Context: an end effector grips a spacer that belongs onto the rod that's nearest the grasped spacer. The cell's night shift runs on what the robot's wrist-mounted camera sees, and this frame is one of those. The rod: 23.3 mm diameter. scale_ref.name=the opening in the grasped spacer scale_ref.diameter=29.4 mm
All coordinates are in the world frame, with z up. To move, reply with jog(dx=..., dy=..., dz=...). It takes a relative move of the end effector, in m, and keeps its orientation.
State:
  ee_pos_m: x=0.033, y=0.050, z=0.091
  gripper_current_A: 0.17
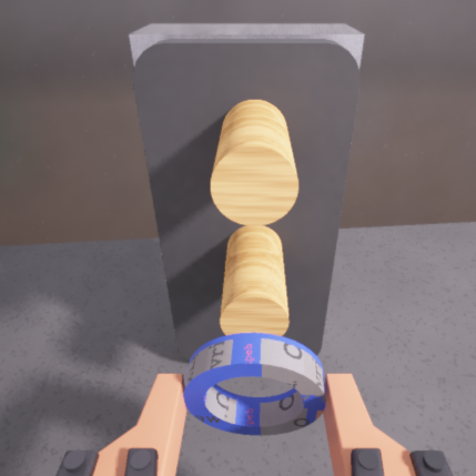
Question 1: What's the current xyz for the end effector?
x=0.033, y=0.050, z=0.091
